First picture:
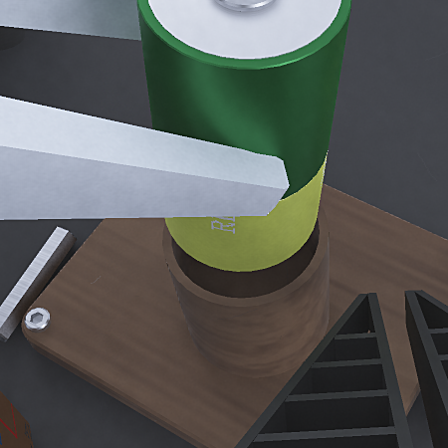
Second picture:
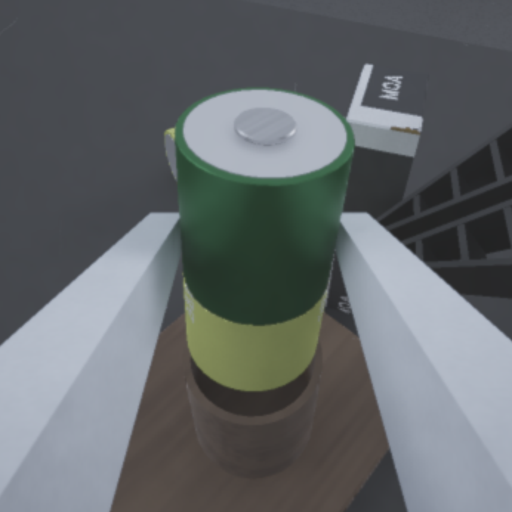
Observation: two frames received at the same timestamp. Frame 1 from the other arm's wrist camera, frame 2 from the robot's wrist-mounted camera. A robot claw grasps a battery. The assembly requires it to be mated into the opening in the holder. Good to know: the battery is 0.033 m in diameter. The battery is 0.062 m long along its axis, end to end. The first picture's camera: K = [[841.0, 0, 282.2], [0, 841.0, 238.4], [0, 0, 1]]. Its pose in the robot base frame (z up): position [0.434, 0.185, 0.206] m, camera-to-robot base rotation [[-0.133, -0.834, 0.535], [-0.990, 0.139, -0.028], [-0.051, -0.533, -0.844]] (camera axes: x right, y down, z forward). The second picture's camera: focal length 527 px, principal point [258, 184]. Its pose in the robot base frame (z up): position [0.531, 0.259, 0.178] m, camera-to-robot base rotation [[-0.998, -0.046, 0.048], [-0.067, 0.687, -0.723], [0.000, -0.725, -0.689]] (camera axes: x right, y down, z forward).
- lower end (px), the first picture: [240, 204]
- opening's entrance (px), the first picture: [245, 232]
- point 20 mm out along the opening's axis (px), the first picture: [236, 180]
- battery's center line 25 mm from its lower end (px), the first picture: [242, 132]
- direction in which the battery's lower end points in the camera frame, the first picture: [-0.05, 0.51, 0.86]
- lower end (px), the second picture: [252, 332]
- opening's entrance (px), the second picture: [252, 354]
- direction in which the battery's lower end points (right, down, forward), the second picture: [-0.05, 0.79, 0.62]
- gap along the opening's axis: 11.0 mm
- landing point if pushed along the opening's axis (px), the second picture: [252, 353]
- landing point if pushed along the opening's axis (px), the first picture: [245, 232]
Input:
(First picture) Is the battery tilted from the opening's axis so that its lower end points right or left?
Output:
left
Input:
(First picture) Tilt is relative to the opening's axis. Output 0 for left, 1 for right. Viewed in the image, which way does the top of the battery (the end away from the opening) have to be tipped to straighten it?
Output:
0
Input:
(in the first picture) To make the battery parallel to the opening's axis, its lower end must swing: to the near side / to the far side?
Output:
near side
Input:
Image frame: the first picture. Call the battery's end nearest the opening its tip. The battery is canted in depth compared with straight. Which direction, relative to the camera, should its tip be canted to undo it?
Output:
Toward the camera
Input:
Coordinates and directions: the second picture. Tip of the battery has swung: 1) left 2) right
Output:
1
